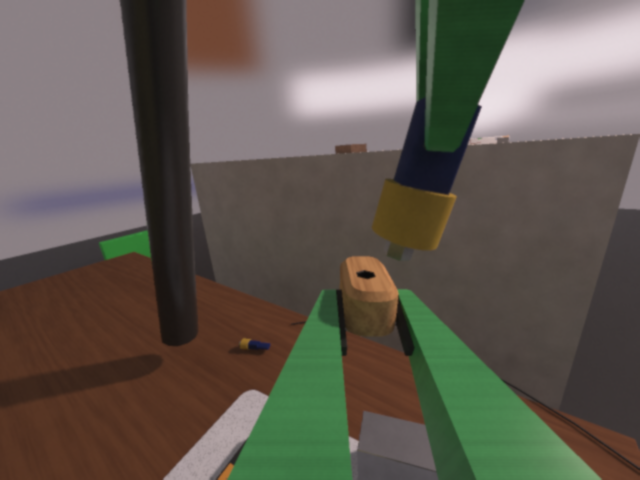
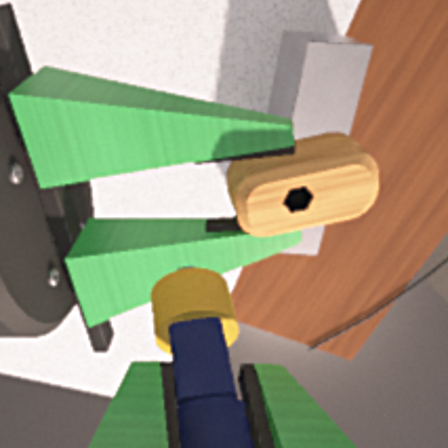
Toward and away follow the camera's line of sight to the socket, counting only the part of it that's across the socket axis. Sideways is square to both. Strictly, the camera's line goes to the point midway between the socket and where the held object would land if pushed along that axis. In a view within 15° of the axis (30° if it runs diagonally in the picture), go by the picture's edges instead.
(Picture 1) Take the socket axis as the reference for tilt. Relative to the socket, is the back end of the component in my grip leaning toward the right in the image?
Yes
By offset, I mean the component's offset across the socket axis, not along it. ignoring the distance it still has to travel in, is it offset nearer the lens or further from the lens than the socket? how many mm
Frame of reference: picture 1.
nearer the lens, 29 mm
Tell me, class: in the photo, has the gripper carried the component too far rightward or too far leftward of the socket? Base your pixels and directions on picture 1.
It has carried it too far rightward.
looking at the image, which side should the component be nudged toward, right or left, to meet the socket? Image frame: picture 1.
left
